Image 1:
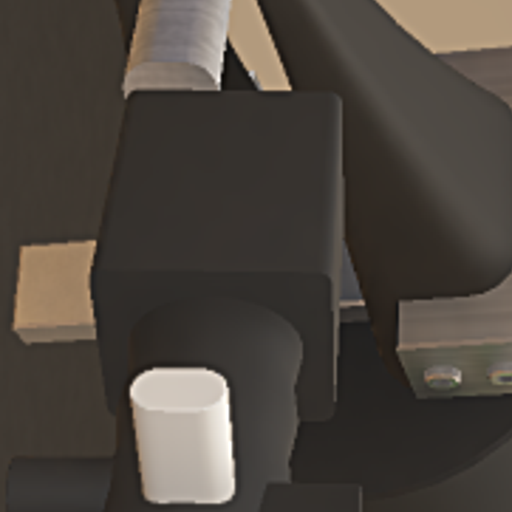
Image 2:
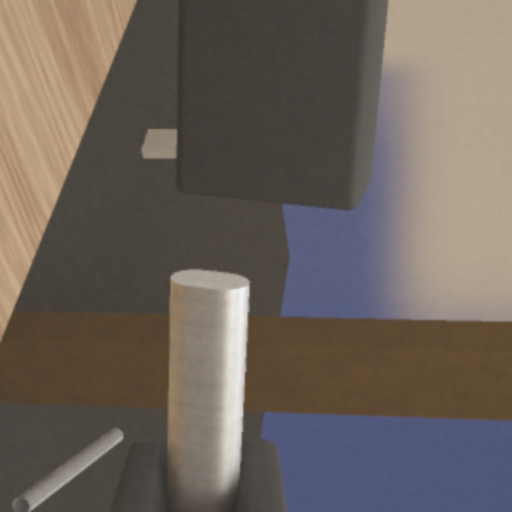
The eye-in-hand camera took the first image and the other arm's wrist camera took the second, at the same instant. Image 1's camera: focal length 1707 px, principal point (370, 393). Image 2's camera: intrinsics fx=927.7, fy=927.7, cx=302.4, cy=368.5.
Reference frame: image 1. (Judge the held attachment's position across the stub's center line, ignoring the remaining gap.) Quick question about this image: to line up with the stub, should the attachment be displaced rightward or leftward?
It should be displaced leftward.
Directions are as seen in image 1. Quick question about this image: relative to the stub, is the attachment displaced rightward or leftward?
It's displaced rightward.
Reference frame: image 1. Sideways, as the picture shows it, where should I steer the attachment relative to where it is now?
Further left
